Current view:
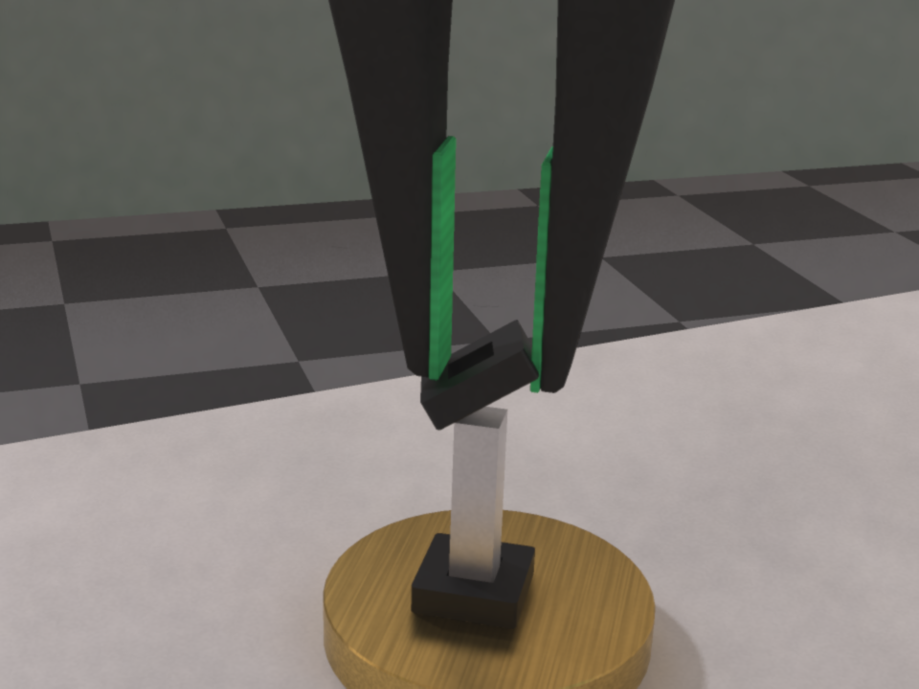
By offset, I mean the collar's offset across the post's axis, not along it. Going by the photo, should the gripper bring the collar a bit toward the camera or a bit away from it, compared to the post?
A bit away from the camera, 1.6 mm.

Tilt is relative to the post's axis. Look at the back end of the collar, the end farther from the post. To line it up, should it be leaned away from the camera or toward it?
Toward it

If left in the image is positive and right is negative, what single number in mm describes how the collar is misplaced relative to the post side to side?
-0.7 mm

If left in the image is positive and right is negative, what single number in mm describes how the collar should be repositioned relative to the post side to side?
+0.7 mm

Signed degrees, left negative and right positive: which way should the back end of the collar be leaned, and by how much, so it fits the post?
+31°

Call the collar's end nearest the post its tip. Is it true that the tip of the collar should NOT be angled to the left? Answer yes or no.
no
